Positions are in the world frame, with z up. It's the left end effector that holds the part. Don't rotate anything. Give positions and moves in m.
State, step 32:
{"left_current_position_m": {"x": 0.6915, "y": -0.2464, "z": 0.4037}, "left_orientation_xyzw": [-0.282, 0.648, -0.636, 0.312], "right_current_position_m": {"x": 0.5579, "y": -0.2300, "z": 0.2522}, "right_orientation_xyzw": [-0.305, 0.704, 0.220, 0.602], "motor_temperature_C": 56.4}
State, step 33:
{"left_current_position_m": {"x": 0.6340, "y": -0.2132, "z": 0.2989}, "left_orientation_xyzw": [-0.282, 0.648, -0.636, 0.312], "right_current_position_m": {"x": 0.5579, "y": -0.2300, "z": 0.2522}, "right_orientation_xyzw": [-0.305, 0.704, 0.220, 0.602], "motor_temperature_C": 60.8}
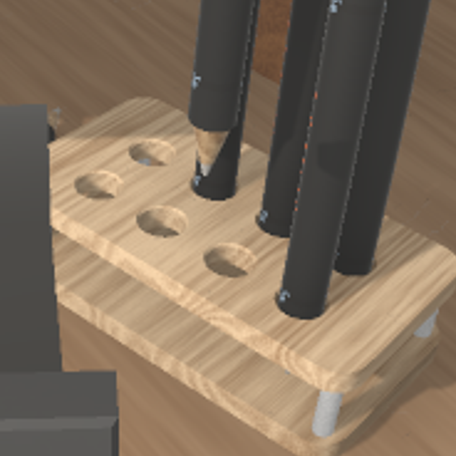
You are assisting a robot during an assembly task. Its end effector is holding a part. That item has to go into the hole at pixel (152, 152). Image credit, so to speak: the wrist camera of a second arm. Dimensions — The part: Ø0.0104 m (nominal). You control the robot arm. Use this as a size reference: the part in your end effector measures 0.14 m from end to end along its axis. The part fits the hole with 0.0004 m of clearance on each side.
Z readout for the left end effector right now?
0.2989
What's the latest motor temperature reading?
60.8 C
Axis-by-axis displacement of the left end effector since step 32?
{"x": -0.0575, "y": 0.0332, "z": -0.1048}
